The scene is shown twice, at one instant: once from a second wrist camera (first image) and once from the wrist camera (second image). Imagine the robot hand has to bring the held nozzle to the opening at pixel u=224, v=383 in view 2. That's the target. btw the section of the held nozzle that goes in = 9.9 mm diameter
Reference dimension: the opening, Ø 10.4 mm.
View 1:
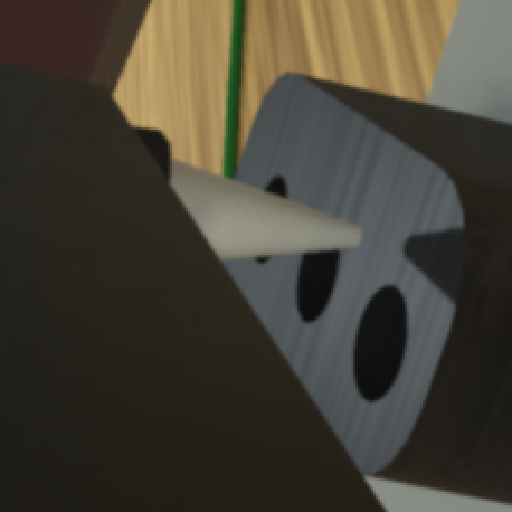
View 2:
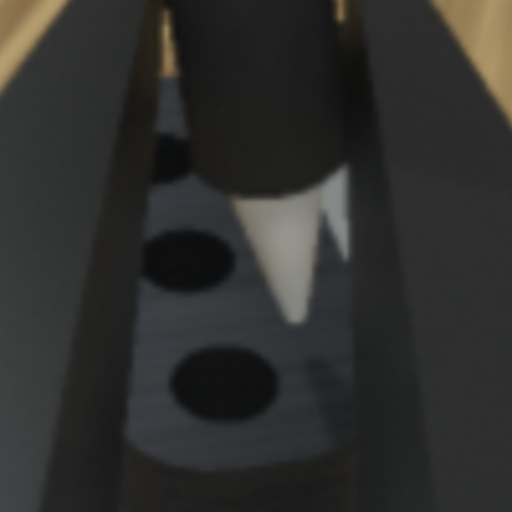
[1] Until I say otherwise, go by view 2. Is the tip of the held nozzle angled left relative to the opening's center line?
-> No
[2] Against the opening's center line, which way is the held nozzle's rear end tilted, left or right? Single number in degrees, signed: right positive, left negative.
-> -9
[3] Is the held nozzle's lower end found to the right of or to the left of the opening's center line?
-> Right
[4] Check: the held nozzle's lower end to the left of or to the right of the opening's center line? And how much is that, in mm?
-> Right, 6 mm
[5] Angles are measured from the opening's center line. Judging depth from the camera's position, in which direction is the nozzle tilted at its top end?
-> Away from the camera's position
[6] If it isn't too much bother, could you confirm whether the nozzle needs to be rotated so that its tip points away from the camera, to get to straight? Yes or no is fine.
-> Yes
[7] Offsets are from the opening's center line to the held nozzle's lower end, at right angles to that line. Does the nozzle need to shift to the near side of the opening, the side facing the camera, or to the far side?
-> near
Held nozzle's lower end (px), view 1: (357, 236)
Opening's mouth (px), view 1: (379, 342)
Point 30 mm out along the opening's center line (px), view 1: (48, 272)
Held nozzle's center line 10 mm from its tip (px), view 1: (245, 222)
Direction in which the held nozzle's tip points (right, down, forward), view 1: [0.99, 0.13, -0.03]
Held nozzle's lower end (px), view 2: (295, 317)
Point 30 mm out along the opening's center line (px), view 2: (229, 123)
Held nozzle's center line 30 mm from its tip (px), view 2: (256, 39)
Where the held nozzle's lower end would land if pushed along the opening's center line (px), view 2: (294, 340)
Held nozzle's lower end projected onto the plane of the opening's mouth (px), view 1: (390, 243)
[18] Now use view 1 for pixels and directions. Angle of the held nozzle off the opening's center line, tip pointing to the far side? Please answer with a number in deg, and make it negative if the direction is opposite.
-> -9
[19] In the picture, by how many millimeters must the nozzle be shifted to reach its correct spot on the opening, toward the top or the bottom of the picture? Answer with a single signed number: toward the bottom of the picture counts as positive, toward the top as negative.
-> +9 mm
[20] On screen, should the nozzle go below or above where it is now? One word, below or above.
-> below
